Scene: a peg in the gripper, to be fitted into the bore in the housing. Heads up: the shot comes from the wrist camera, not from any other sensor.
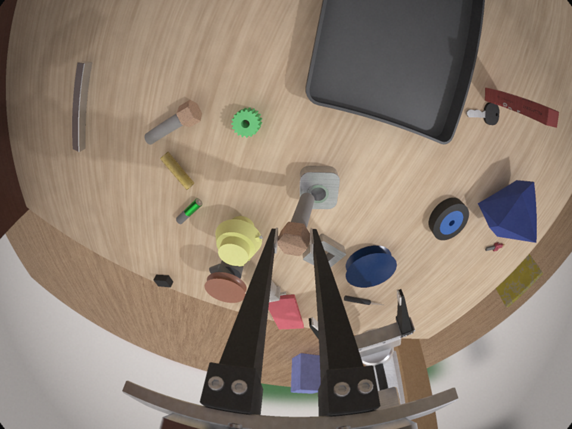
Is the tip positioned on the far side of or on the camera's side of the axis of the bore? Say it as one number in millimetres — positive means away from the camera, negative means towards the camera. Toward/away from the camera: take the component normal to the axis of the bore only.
-1.8
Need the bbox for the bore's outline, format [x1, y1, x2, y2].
[310, 187, 326, 200]
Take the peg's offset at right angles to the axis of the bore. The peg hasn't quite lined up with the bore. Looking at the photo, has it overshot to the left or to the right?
It has overshot to the left.
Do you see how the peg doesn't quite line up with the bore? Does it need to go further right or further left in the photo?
It needs to go further right.
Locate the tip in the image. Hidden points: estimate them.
[307, 199]
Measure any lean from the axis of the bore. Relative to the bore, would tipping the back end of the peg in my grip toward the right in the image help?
Yes
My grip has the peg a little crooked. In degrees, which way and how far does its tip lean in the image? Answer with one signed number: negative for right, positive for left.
-12°
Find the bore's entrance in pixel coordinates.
[318, 194]
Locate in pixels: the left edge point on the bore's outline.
[310, 195]
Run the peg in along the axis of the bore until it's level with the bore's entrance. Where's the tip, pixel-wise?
[306, 193]
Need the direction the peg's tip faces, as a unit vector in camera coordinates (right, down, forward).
[0.25, -0.57, 0.78]
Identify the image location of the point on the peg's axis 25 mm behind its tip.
[302, 214]
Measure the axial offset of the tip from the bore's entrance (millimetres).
9.6
